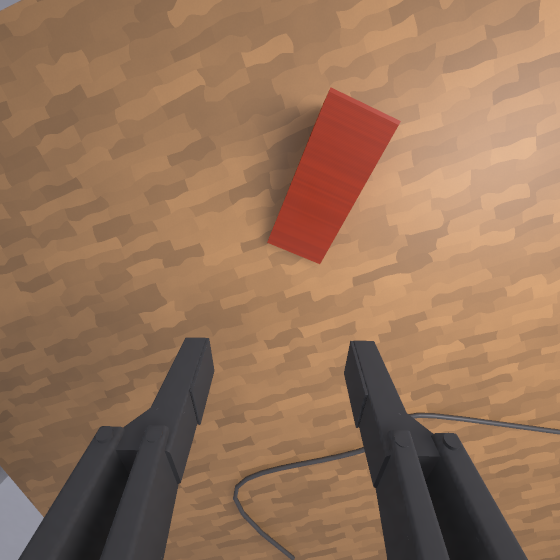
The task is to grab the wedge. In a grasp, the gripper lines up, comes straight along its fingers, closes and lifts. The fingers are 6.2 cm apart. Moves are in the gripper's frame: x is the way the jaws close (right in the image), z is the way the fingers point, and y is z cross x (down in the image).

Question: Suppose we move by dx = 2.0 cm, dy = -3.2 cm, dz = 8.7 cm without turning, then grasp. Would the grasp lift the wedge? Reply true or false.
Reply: false

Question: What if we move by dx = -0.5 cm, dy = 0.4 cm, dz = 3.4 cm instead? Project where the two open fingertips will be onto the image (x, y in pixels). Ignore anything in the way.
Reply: [217, 314] and [325, 316]

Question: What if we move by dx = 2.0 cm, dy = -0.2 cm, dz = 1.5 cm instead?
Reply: [257, 329] and [381, 332]

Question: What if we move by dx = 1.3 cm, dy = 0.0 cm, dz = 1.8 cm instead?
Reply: [245, 328] and [366, 331]

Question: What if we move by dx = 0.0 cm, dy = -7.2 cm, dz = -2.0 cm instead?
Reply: [165, 220] and [398, 224]

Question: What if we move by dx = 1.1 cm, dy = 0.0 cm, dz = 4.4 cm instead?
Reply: [247, 298] and [352, 300]

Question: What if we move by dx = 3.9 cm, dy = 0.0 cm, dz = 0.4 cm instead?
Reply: [297, 350] and [428, 352]

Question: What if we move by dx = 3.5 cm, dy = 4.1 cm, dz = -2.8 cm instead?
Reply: [285, 465] and [422, 468]

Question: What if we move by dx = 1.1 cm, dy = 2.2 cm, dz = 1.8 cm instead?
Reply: [243, 359] and [354, 361]
